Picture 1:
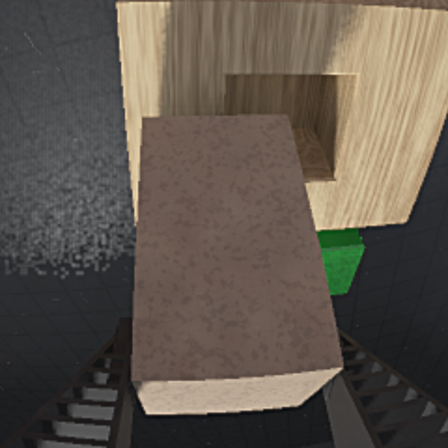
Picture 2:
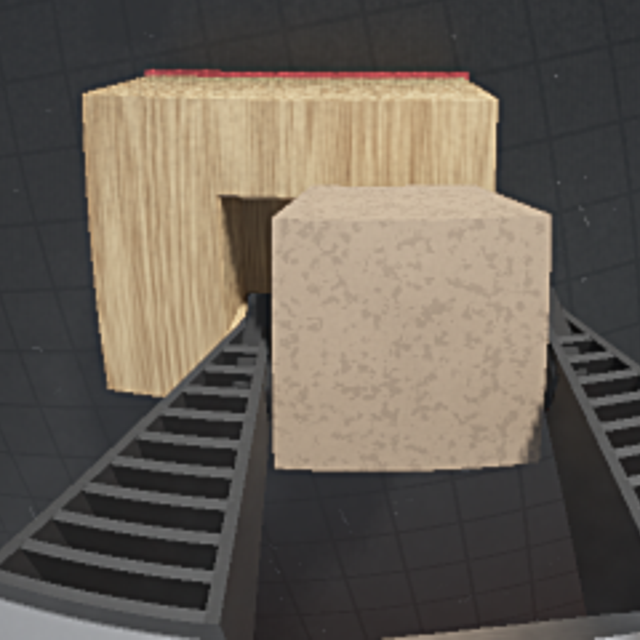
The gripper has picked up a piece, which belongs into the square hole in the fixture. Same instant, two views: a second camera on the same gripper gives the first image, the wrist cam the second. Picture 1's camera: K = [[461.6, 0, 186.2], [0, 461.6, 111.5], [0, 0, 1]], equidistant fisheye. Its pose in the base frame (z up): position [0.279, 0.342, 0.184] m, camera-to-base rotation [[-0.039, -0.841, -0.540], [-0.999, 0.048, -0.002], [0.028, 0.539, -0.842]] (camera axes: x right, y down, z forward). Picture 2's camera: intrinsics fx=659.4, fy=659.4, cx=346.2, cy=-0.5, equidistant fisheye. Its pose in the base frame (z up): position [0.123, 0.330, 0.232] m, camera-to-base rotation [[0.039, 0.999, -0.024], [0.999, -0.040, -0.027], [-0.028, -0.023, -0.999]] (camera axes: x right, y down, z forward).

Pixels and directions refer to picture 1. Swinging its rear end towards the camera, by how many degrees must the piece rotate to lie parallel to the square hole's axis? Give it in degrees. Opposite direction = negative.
10.5
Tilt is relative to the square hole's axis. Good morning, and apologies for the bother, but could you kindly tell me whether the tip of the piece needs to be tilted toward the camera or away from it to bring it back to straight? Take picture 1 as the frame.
Away
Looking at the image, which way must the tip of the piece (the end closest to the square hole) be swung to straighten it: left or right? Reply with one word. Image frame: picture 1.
left
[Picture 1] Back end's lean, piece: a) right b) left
b
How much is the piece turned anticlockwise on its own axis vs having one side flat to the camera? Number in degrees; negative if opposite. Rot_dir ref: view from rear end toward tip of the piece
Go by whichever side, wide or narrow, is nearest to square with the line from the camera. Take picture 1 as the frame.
-5.9
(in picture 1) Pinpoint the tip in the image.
(212, 163)
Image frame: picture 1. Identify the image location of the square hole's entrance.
(286, 133)
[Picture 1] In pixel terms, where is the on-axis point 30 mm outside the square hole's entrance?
(307, 195)
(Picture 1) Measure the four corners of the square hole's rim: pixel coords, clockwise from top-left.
(225, 76), (357, 76), (334, 179), (219, 183)
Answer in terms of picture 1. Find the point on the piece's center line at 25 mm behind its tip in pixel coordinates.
(218, 230)
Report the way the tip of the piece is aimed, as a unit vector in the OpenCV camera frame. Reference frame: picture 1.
[-0.03, -0.69, 0.73]
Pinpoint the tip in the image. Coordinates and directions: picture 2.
(392, 265)
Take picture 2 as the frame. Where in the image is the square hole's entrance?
(299, 273)
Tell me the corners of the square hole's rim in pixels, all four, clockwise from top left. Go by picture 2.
(219, 198), (378, 201), (376, 341), (226, 336)
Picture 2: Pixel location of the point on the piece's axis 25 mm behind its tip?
(397, 286)
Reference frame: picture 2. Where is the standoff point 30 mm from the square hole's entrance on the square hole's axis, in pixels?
(286, 322)
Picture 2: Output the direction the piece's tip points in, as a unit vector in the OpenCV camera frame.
[0.03, 0.21, 0.98]
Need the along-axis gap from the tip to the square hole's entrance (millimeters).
7.4
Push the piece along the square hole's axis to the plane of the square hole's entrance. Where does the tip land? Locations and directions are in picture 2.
(391, 255)
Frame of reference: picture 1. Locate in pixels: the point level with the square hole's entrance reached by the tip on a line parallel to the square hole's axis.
(210, 149)
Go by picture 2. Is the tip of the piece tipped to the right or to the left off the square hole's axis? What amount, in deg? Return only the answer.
0.9° right
